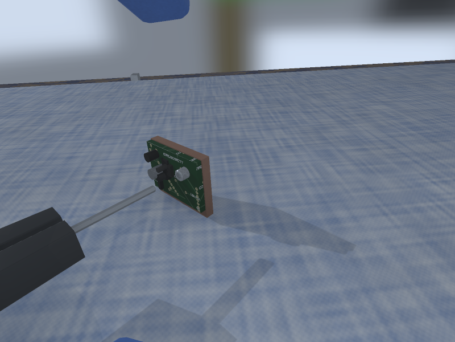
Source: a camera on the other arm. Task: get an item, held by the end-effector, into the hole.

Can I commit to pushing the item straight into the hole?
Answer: Yes. It's lined up and straight, so slide it straight in.
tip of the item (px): [154, 188]
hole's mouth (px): [178, 176]
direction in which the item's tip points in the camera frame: [0.67, -0.39, 0.63]
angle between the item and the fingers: 0°
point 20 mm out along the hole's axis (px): [146, 192]
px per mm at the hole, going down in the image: 1.9
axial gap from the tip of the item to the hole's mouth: 15.4 mm
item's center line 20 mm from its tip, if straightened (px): [117, 207]
